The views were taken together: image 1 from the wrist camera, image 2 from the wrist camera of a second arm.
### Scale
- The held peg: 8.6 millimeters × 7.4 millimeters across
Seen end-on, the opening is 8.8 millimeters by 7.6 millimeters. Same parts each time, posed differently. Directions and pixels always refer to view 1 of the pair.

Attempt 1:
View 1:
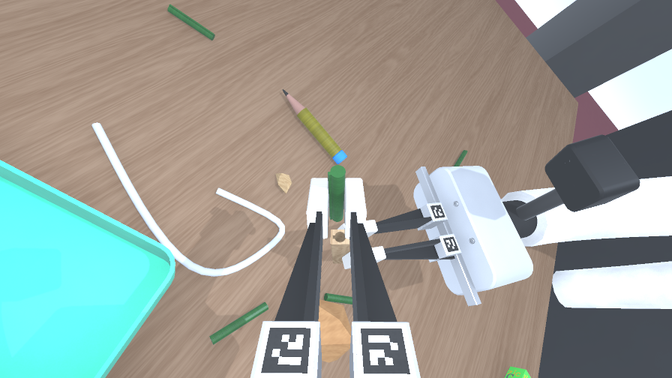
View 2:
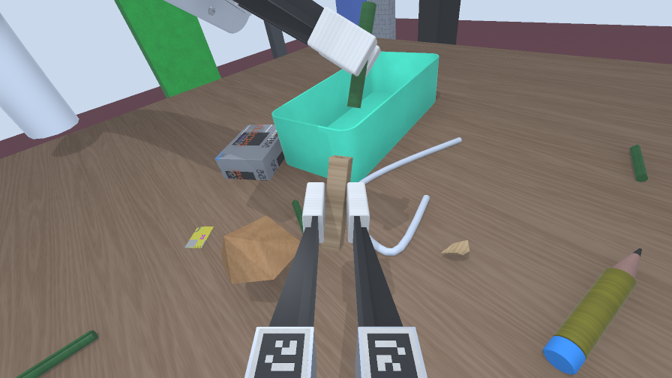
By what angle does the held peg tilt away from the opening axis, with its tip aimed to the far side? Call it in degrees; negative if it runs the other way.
-2.9

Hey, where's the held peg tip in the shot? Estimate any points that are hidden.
(337, 216)

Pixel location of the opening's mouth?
(340, 236)

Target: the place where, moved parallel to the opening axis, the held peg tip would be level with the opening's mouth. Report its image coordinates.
(338, 231)

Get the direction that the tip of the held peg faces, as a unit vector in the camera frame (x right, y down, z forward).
[0.00, 0.52, 0.85]

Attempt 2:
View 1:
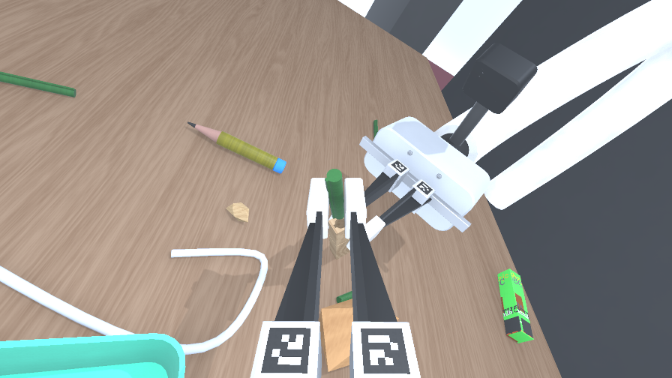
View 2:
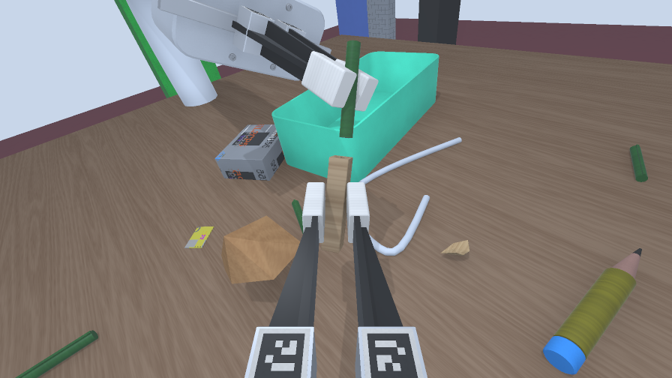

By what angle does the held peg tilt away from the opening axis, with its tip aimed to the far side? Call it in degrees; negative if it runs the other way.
4.6

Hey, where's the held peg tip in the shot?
(339, 214)

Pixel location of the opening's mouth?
(340, 222)

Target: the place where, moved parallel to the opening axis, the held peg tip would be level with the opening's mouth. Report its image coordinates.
(339, 221)

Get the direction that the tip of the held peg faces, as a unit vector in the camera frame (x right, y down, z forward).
[0.06, 0.45, 0.89]

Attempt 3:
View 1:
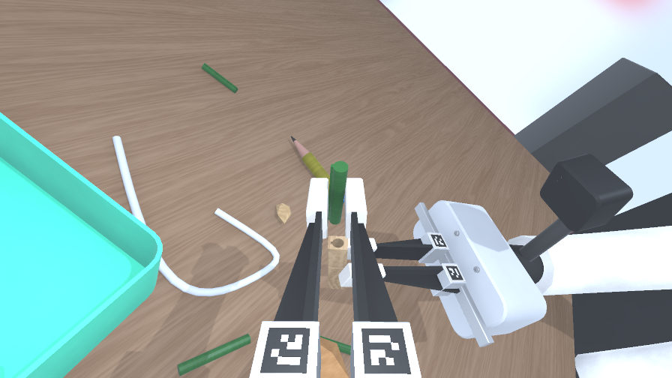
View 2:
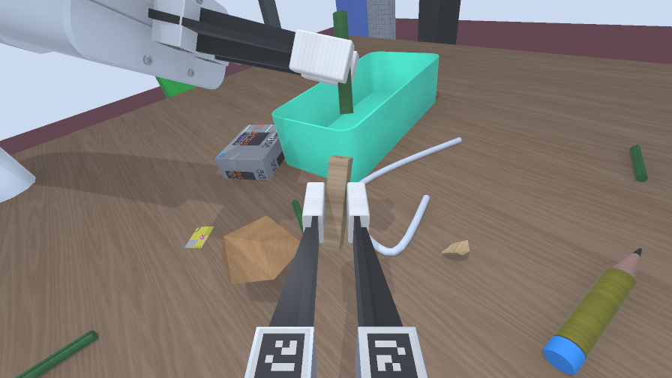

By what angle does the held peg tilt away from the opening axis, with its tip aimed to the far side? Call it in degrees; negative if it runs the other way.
9.5

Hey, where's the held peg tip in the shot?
(335, 219)

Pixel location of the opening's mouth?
(338, 242)

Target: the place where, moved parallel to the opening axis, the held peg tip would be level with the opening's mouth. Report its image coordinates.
(334, 242)

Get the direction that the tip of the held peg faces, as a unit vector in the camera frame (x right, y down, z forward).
[-0.06, 0.60, 0.79]

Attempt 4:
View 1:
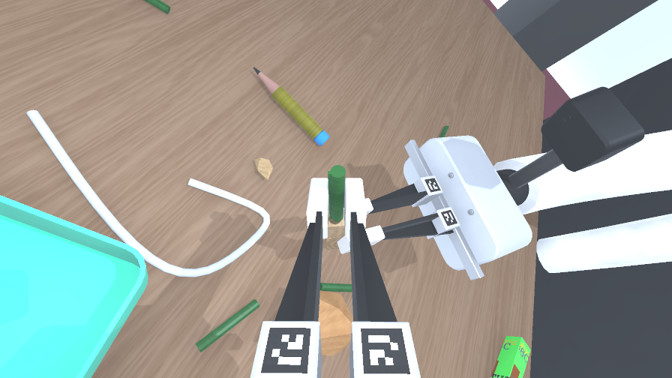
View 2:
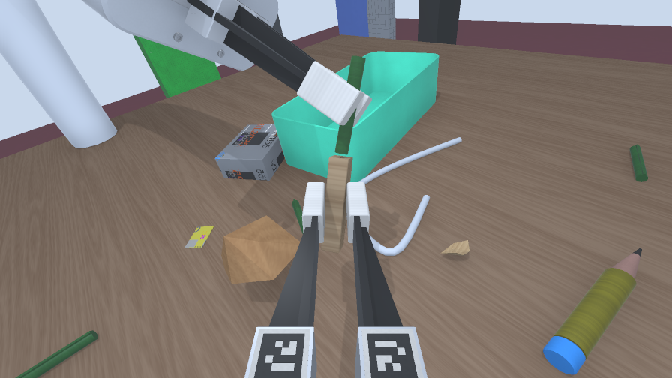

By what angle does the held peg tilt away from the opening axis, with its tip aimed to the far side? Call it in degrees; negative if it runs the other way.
-4.7

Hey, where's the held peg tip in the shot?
(337, 216)

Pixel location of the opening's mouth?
(334, 218)

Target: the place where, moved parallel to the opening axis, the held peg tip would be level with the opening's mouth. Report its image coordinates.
(337, 217)

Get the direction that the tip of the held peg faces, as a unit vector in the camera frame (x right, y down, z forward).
[0.00, 0.52, 0.85]

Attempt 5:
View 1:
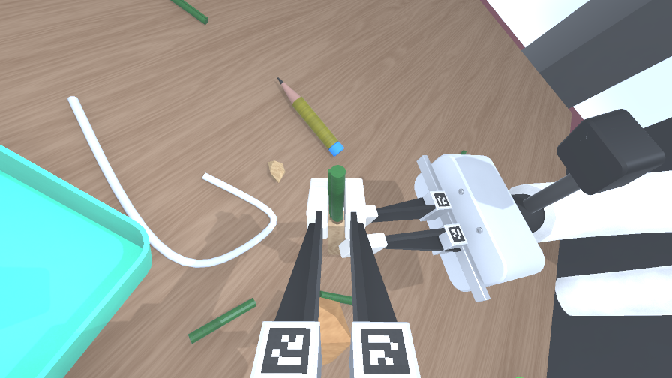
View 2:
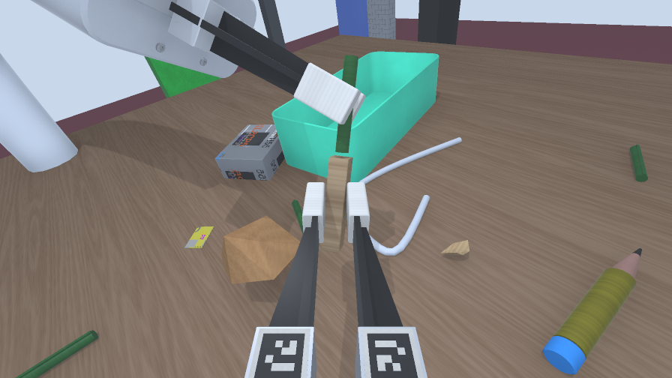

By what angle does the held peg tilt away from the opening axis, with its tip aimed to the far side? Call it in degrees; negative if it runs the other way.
0.0

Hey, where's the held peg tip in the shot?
(337, 216)

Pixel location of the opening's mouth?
(337, 218)

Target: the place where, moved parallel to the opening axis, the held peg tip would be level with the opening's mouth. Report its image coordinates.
(337, 218)

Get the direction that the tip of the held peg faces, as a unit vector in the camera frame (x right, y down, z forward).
[0.00, 0.52, 0.85]
